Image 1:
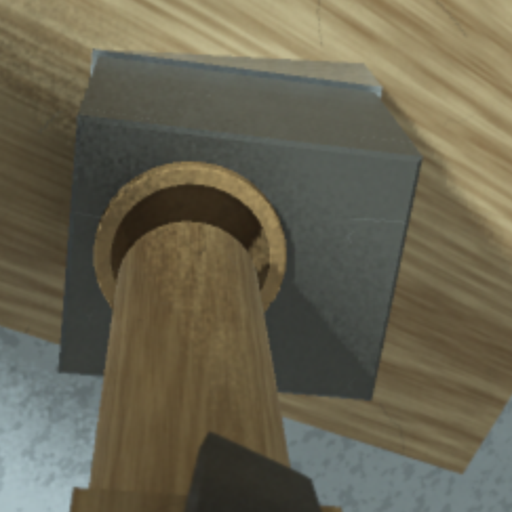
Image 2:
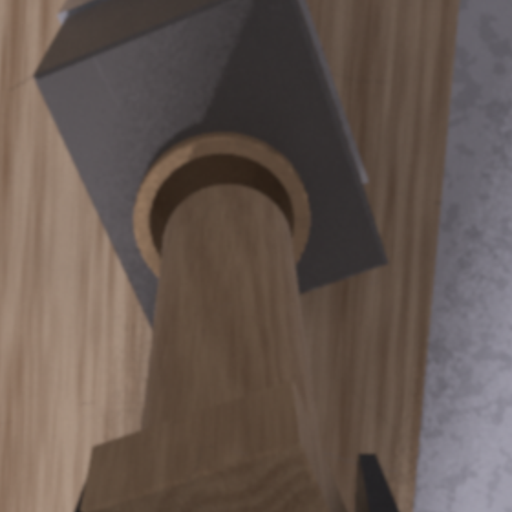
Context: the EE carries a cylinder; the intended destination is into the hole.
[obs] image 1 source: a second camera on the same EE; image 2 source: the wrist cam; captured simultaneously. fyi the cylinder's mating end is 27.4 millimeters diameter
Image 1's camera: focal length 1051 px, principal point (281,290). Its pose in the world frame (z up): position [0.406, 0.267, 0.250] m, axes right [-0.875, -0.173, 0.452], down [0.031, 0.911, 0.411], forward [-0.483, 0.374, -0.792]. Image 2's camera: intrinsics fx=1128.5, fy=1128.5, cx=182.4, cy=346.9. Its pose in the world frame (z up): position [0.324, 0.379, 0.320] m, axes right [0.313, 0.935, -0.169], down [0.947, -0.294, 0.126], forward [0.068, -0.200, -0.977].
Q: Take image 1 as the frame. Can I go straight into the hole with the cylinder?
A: Yes. It's lined up and straight, so push it straight in.
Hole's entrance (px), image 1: (190,259)
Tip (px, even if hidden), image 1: (187,283)
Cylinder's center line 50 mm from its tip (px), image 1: (190,411)
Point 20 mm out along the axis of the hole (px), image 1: (191,299)
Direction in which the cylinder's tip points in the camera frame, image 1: [-0.09, -0.40, 0.91]
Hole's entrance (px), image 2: (221,223)
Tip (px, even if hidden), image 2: (227,241)
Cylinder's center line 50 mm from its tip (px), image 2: (228,351)
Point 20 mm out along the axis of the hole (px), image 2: (221,259)
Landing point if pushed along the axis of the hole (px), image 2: (226,223)
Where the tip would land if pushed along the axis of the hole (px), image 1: (187,263)
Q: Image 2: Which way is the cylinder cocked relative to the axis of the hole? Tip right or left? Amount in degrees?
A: Right, 0.1 degrees
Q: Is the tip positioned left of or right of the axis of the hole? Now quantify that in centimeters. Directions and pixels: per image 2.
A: Right, 0.12 cm
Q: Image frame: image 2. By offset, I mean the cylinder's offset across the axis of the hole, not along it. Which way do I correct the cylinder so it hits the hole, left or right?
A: left
